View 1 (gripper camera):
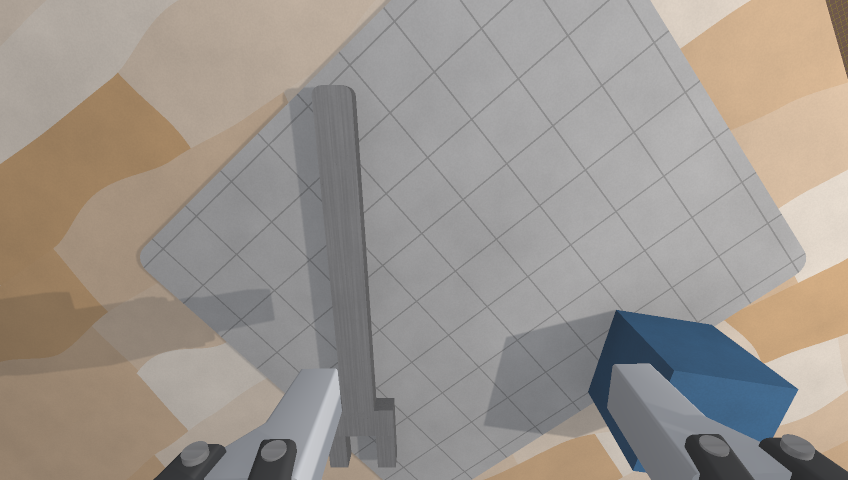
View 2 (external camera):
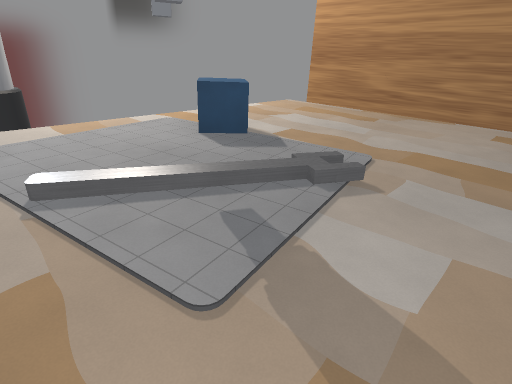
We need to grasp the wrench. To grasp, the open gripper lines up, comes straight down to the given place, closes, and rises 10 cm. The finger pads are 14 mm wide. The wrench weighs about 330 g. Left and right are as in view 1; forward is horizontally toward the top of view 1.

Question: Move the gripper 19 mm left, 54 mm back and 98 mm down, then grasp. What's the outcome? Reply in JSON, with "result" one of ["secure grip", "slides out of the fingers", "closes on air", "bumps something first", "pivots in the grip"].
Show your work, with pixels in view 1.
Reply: Open fingertips: (349, 355) and (480, 353)
Their height above the table: 5 mm
Way in: a finger hits the wrench at (336, 349).
Answer: {"result": "bumps something first"}

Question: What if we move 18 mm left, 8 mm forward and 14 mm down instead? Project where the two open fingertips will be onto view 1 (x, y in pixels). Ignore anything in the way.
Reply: (286, 337) and (529, 333)

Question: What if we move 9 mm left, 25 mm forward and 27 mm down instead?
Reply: (324, 265) and (554, 260)

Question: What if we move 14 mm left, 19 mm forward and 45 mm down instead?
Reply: (324, 264) and (522, 260)

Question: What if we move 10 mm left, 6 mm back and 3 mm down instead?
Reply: (307, 401) and (563, 397)

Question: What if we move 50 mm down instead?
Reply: (367, 305) and (553, 301)

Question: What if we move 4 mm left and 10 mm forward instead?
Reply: (320, 357) and (598, 352)

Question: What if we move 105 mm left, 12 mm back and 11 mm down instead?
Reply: (3, 397) and (235, 394)
